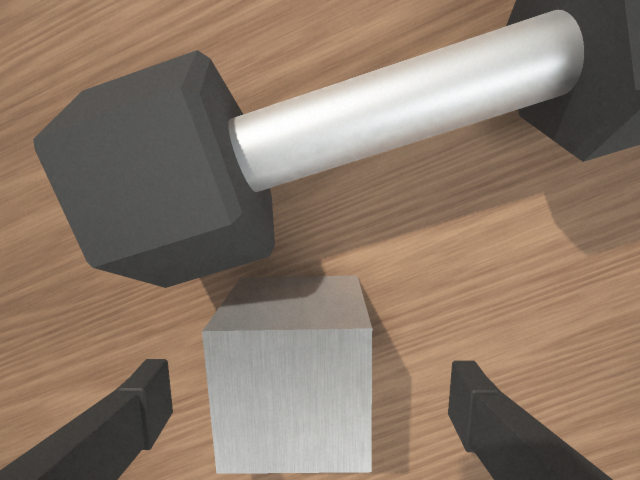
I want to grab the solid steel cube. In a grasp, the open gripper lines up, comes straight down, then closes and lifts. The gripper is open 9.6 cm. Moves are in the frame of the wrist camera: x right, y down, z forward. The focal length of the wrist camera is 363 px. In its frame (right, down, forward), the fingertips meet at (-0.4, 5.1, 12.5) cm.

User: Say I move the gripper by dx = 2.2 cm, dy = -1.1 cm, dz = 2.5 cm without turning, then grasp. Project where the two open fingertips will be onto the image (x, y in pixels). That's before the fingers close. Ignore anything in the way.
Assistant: (249, 336) and (481, 337)

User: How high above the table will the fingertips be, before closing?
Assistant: 1.1 cm

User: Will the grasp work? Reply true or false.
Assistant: false

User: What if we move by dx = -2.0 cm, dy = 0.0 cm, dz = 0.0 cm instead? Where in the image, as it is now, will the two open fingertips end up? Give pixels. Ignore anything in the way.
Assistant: (114, 386) and (391, 388)

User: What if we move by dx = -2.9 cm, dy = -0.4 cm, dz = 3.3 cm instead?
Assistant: (134, 348) and (354, 348)

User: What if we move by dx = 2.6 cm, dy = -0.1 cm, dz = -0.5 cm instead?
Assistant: (243, 387) and (532, 389)

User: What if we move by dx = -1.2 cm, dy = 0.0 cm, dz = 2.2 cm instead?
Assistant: (164, 365) and (400, 366)

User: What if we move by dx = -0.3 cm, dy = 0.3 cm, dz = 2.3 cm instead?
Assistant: (185, 371) and (421, 372)

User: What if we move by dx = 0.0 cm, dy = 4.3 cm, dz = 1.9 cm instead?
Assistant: (191, 473) and (431, 475)
